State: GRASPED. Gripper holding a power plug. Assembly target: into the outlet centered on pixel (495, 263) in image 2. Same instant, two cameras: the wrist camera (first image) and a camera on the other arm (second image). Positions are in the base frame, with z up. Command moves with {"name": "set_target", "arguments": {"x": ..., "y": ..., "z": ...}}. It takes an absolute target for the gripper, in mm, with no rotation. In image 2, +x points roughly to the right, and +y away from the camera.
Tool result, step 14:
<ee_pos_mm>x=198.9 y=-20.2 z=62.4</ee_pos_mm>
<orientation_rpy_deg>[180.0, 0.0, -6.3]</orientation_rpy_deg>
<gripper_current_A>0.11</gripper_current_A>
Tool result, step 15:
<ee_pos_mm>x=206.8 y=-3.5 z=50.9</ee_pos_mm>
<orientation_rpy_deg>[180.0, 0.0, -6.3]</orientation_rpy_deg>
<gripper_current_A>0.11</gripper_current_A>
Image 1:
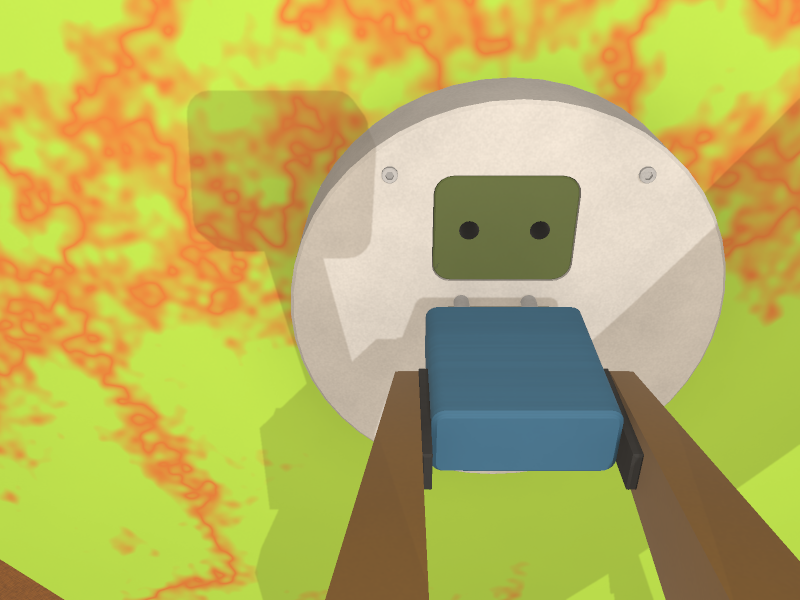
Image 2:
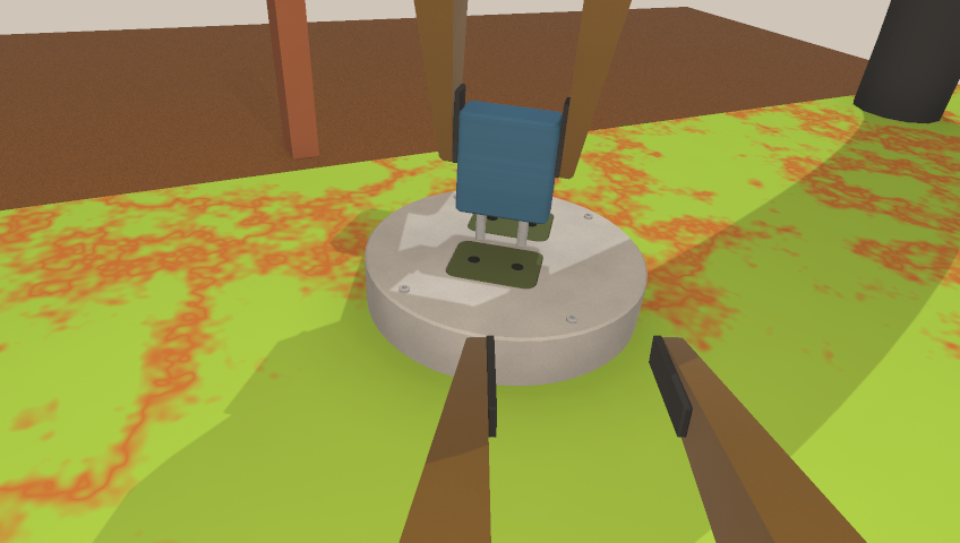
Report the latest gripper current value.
0.11 A

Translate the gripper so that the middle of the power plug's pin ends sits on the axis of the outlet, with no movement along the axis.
{"name": "set_target", "arguments": {"x": 206.1, "y": -21.1, "z": 50.9}}

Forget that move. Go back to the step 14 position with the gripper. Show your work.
Now at x=206.8 y=-3.5 z=50.9
Move by x=-7.9 y=-16.7 z=11.5
x: 206.8 - 7.9 = 198.9
y: -3.5 - 16.7 = -20.2
z: 50.9 + 11.5 = 62.4
Answer: {"name": "set_target", "arguments": {"x": 198.9, "y": -20.2, "z": 62.4}}

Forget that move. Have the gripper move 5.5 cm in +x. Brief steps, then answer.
Now at x=206.8 y=-3.5 z=50.9
Move by x=55.0 y=0.0 z=0.0
x: 206.8 + 55.0 = 261.8
y: -3.5 + 0.0 = -3.5
z: 50.9 + 0.0 = 50.9
Answer: {"name": "set_target", "arguments": {"x": 261.8, "y": -3.5, "z": 50.9}}
